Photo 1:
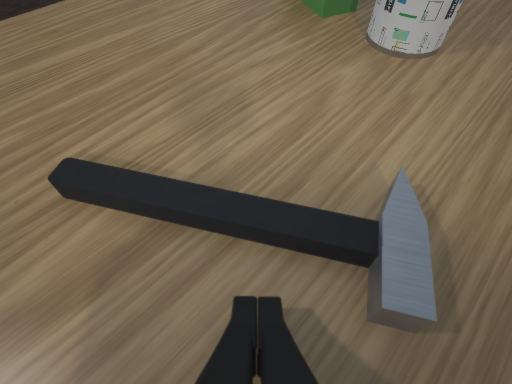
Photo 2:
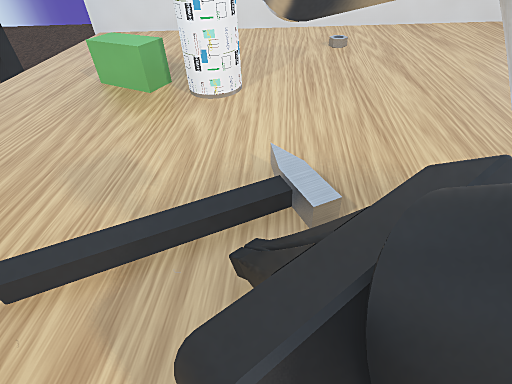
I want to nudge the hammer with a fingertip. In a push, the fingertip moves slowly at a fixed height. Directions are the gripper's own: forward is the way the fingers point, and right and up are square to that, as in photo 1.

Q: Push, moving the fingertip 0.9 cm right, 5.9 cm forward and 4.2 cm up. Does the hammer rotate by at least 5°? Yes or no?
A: Yes
